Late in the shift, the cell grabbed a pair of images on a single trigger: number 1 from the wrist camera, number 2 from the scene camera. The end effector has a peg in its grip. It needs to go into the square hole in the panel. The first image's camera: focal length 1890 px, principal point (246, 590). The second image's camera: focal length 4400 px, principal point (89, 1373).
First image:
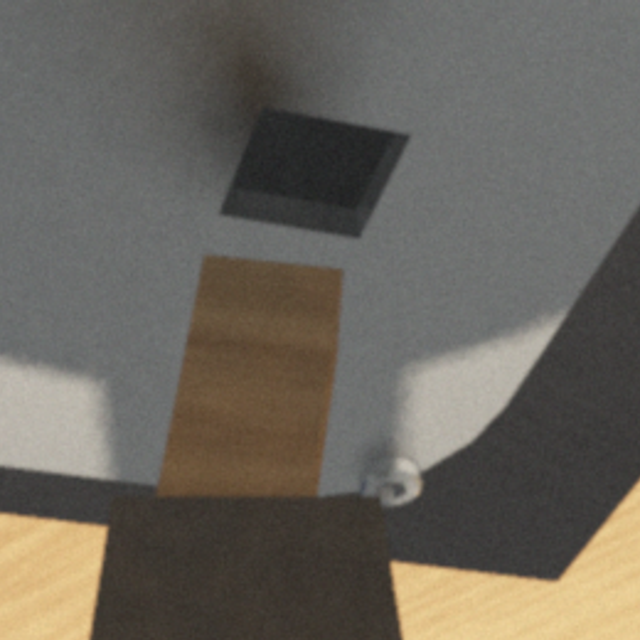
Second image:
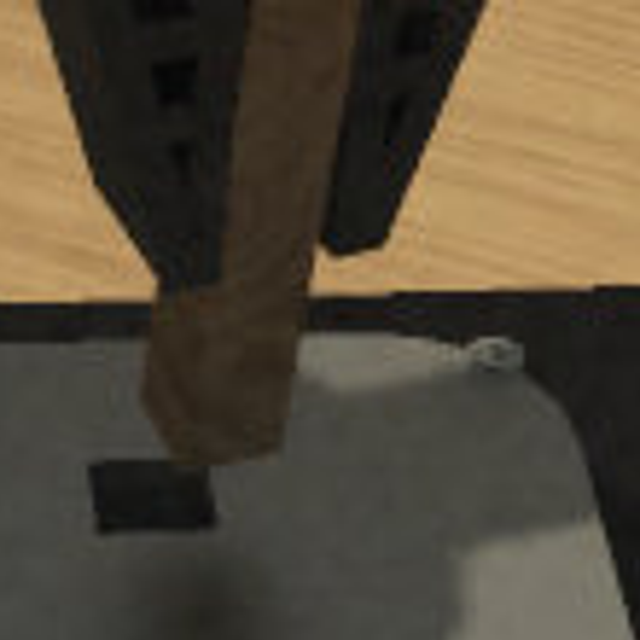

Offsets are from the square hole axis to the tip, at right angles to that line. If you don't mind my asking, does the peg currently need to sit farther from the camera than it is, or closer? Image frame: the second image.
farther
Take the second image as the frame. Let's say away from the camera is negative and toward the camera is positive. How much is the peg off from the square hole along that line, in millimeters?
+1.3 mm
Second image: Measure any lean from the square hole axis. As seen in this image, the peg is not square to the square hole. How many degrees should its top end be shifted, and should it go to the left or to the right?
4 degrees, to the left
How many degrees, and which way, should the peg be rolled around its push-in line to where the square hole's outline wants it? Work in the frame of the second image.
17° clockwise.
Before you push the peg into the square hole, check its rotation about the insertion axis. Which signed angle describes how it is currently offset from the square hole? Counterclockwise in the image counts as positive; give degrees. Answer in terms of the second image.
+17°
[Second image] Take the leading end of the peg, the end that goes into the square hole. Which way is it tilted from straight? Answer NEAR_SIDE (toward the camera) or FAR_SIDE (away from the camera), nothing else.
FAR_SIDE
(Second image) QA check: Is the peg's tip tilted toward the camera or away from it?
The tip is tilted 10° away from the camera.
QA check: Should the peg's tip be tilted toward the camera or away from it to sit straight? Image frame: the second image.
The tip should be tilted 10° toward the camera.
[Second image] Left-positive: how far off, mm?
-4.3 mm
